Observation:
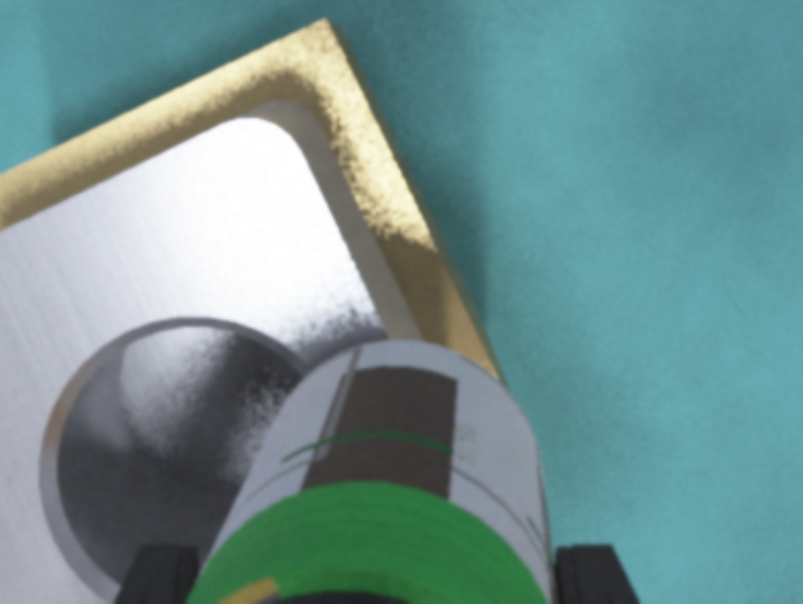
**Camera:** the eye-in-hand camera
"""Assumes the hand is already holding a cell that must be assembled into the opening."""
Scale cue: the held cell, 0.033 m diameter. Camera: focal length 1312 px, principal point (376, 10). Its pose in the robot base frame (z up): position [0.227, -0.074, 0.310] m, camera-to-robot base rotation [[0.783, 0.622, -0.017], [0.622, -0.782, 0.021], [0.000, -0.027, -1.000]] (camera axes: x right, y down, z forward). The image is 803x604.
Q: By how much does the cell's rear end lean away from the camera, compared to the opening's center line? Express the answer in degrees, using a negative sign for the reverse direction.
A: +3

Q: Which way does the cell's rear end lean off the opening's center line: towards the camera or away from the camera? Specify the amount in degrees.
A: Away, 3 degrees

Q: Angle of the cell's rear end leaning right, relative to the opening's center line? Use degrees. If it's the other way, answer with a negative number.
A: -4

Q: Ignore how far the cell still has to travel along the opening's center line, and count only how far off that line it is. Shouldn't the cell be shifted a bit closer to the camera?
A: No

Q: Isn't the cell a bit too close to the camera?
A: Yes

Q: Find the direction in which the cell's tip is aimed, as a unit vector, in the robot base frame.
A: [0.04, 0.09, -1.00]

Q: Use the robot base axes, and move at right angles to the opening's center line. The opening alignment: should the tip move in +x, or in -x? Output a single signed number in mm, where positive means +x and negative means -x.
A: -19

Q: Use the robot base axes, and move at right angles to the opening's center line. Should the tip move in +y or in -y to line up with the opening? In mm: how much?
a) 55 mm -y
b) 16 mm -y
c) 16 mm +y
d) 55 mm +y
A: b

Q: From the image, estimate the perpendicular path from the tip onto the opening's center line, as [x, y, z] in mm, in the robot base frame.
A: [-19.4, -16.0, 0.0]
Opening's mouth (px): (194, 472)
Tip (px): (402, 478)
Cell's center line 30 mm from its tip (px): (382, 596)
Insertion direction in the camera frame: [0.00, 0.03, 1.00]
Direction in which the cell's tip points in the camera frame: [0.08, -0.02, 1.00]
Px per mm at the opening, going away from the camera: 8.4
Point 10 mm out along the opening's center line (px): (181, 500)
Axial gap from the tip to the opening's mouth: 4 mm
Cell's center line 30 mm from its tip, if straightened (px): (408, 581)
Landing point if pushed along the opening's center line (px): (401, 468)
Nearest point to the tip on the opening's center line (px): (189, 482)
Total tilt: 5 degrees
